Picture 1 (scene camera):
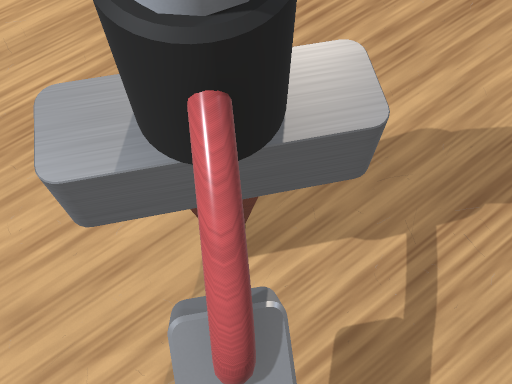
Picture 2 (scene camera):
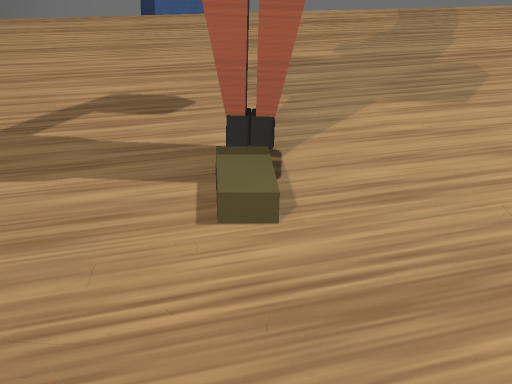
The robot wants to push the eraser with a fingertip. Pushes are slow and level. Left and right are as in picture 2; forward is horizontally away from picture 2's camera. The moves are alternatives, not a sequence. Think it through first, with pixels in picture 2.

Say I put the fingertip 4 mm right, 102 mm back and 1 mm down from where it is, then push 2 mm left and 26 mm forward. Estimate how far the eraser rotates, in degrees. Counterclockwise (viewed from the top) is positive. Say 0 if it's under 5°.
Center of mass: (244, 182)
Path: (259, 229) to (255, 202)
Looking along the push, its line passes 3 mm right of the center of mass.
That leaves almost no lever to turn it.
Answer: 0

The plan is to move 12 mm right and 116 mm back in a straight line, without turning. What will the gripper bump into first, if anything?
Path of the gripper's tip: (250, 143) to (284, 244)
Height above the table: 8 mm to 8 mm
After 12 mm, a finger hits the eraser at (267, 155).
Answer: The eraser
